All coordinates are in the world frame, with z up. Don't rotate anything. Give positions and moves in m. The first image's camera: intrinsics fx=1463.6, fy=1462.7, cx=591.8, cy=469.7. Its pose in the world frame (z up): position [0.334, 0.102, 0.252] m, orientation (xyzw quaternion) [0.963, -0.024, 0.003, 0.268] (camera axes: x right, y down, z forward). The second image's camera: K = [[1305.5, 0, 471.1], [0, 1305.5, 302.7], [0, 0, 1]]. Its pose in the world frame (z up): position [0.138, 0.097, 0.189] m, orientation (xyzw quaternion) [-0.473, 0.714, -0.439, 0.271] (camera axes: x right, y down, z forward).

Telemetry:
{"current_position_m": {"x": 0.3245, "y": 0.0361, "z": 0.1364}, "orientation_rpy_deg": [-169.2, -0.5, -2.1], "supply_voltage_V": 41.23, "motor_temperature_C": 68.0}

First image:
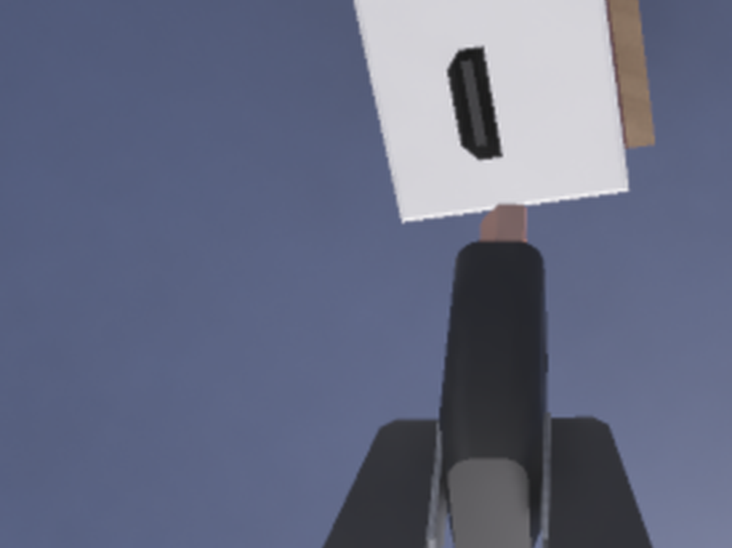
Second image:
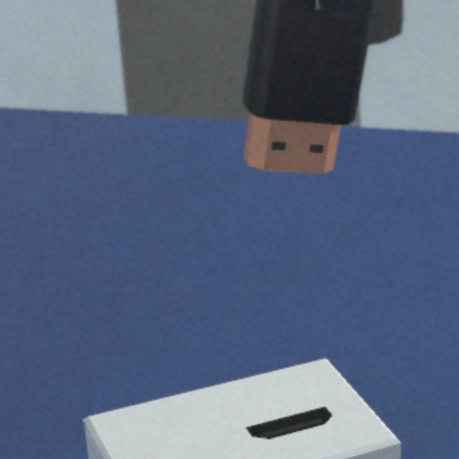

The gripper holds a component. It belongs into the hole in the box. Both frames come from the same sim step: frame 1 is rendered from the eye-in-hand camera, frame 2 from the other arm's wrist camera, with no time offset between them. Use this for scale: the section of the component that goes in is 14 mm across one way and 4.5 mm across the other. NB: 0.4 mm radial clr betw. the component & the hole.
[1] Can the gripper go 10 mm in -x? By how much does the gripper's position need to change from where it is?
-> {"x": -0.0100, "y": 0.0000, "z": 0.0000}
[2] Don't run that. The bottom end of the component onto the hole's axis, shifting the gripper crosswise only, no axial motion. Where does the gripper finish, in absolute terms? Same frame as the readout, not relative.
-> {"x": 0.3192, "y": 0.0391, "z": 0.1364}
